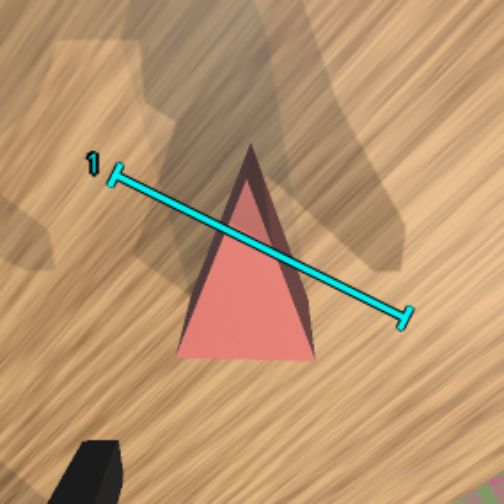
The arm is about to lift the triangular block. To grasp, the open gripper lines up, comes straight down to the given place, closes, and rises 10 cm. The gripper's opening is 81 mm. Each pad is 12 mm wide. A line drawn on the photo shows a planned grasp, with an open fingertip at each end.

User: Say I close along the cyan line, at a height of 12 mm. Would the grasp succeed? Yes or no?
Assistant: Yes
